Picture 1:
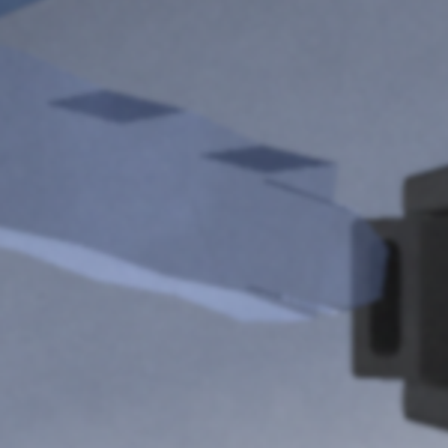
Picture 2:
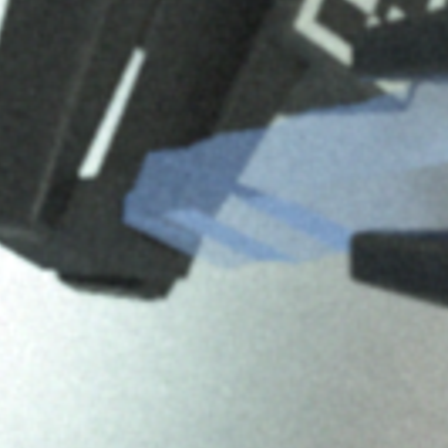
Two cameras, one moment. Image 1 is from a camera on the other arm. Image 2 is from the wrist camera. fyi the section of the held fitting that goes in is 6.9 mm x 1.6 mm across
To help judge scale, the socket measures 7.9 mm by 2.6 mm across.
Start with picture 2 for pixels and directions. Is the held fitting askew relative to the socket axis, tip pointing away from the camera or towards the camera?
Away
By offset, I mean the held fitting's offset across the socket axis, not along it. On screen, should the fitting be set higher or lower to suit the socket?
lower
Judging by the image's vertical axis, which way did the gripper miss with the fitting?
Up
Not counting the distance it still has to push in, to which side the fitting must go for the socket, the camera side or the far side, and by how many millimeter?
To the far side, 2 mm.
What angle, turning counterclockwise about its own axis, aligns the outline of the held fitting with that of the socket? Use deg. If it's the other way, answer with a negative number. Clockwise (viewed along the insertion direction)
-1
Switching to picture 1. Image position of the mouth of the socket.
(385, 298)
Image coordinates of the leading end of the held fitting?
(378, 272)
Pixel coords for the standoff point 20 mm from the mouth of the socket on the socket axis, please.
(151, 298)
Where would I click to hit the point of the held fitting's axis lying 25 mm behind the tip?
(81, 178)
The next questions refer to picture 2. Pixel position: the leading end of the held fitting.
(142, 219)
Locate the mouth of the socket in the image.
(153, 227)
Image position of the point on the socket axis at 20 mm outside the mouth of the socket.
(313, 230)
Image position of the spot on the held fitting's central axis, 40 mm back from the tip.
(415, 171)
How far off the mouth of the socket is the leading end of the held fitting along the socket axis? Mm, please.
1 mm
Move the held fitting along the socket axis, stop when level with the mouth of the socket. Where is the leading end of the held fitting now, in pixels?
(139, 219)
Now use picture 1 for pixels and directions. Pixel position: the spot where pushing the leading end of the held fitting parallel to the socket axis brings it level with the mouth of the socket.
(384, 272)
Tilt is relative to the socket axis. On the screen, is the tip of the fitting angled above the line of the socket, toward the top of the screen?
No
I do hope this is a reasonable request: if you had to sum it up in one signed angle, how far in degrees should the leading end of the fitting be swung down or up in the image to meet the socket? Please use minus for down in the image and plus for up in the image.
+12°
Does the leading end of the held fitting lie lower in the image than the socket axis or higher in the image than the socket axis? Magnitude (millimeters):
Higher, 2 mm
